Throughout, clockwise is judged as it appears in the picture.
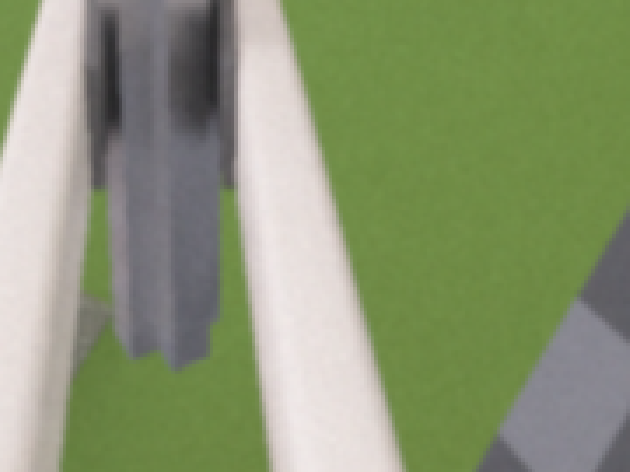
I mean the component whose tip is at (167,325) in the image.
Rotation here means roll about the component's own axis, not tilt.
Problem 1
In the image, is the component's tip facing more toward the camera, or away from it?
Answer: Away
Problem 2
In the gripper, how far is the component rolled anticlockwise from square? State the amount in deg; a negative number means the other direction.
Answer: 28
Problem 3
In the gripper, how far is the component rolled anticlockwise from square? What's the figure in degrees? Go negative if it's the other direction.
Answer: 28
